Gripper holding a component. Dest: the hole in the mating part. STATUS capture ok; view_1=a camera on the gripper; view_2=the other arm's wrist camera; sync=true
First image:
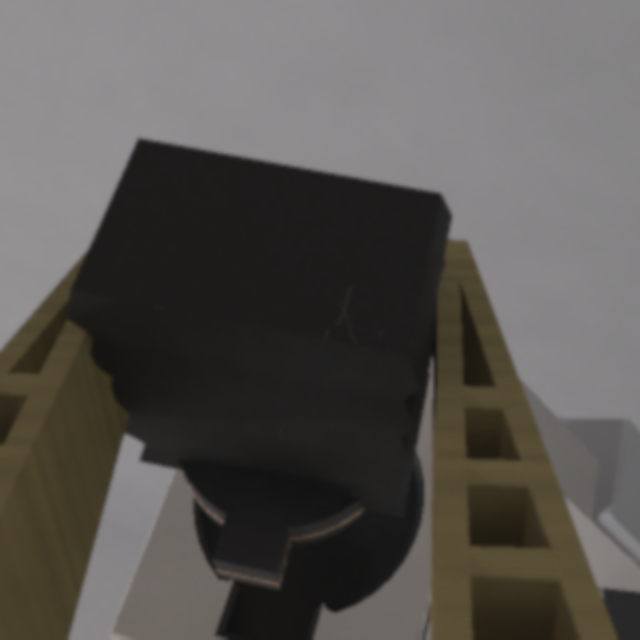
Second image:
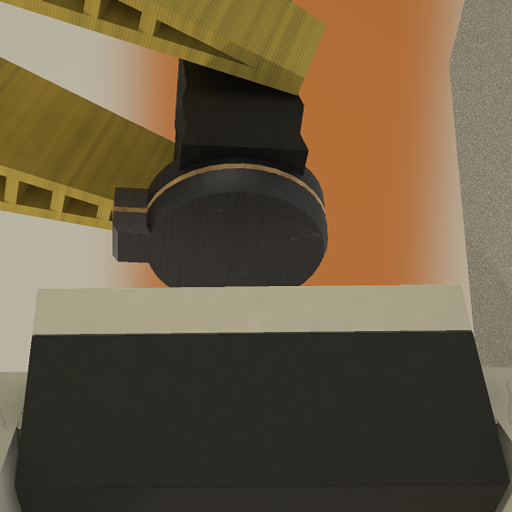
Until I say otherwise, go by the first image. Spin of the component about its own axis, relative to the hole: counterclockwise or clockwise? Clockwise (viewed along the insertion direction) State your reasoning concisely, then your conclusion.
Across its leading end, its midline runs from x=192, y=413 to x=393, y=455
Matched to the hole, that would run from x=194, y=407 to x=391, y=461
So it's rolled about 4° counterclockwise
Answer: counterclockwise
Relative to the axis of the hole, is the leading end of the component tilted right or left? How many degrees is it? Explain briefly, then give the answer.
Leading end at x=291, y=434
50 mm back along its center line: x=265, y=251
If it were straight, that would be at x=246, y=254
The difference has a component of 19.2 px right
At about 10.29 px/mm, that's 19.2 / 10.29 = 1.9 mm
Its tail end leans asin(1.9 / 50) = 2° that way, so its leading end points left
Answer: left, 2°
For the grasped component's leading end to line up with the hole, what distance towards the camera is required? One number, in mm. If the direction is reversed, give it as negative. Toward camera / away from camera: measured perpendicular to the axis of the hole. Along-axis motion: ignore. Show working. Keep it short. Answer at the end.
The first image: leading end at x=291, y=434, hole at x=309, y=492
The second image: leading end at x=234, y=252, hole at x=241, y=381
Let g be the gap along the axis, d the offset away from the first image's camera, and s the offset to the right in the first image
s ≈ -0.4 mm
In the first image it looks 8.0 mm out along the axis: 0.3 g + 0.95 d = 8.0
In the second image it looks 20.8 mm out along the axis: 0.83 g - 0.32 d + 0.45 s = 20.8
Solving: g = 25.4 mm, d = 0.4 mm
Answer: 0.4
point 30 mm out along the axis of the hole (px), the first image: x=292, y=423
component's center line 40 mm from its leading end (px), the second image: x=230, y=88
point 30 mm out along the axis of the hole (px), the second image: x=233, y=229
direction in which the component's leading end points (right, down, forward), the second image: [-0.02, 0.78, -0.62]
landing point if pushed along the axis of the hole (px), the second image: x=242, y=383
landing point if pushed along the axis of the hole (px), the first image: x=306, y=490
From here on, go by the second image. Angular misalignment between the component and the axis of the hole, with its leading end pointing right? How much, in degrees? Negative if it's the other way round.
-1
